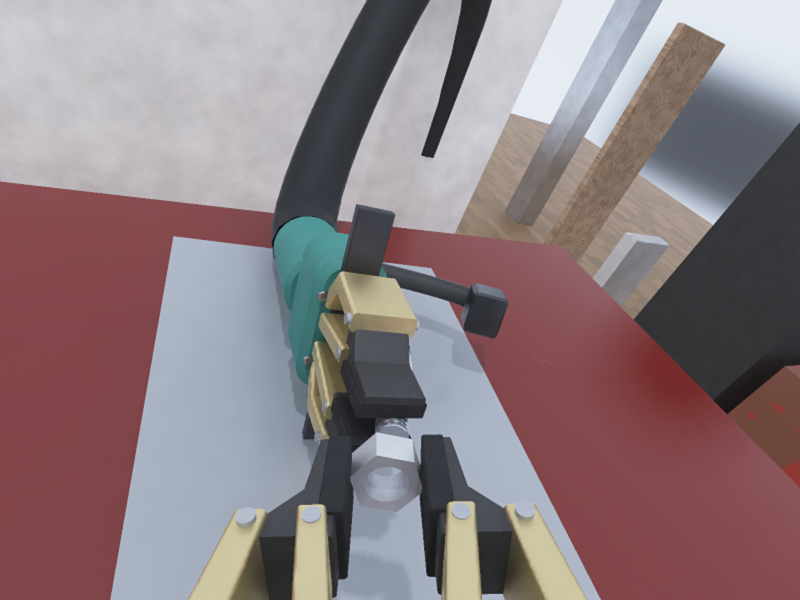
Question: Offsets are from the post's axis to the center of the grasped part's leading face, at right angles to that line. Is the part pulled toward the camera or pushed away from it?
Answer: pulled
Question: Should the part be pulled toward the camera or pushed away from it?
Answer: pushed
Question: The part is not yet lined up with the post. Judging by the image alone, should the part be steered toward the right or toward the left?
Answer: Toward the right
